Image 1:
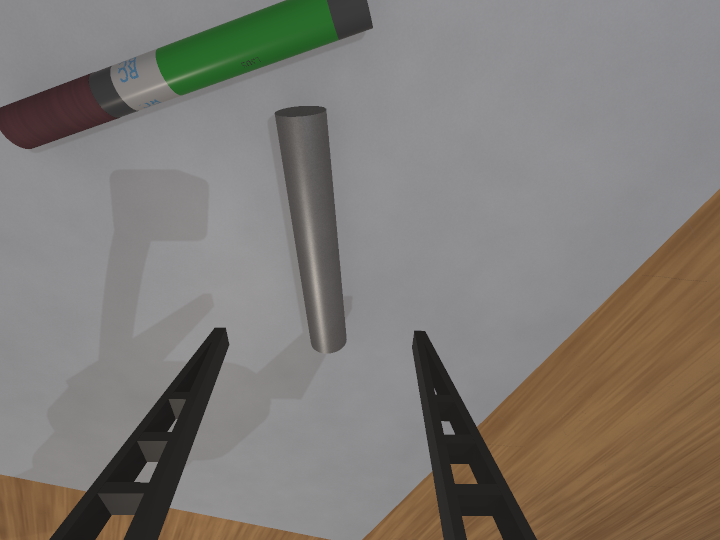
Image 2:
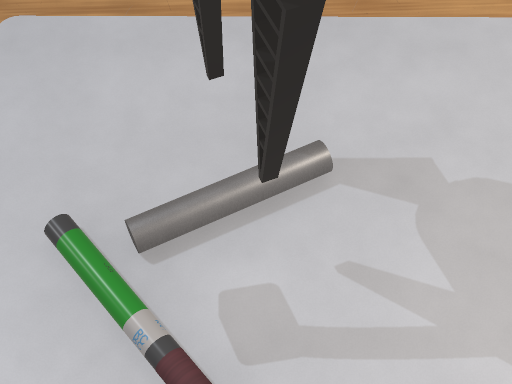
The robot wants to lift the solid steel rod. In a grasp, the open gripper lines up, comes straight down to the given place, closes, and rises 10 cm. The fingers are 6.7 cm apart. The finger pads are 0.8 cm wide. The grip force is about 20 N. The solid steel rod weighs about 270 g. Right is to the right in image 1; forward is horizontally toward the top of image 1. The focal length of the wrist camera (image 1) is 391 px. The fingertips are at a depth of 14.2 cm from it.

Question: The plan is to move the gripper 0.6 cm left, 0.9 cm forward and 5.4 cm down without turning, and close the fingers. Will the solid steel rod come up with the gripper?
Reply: Yes
